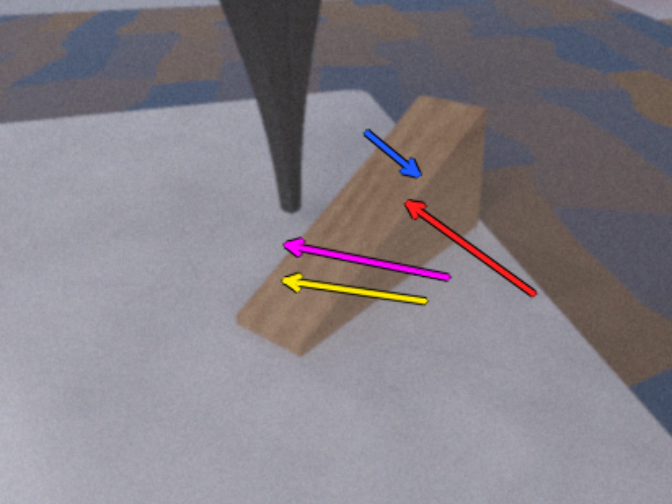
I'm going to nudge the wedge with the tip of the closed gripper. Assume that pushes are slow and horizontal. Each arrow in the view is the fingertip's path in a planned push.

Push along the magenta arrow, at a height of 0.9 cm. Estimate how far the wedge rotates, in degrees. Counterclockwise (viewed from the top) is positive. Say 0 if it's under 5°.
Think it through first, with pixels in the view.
The push goes from (447, 277) to (287, 245).
In the view, it goes mostly left.
The center of mass is at (395, 213). Projected to the push's height, it's at (395, 228).
The push's line passes below the center of mass.
Pushing left, below the center of mass, turns it clockwise.
Answer: -40
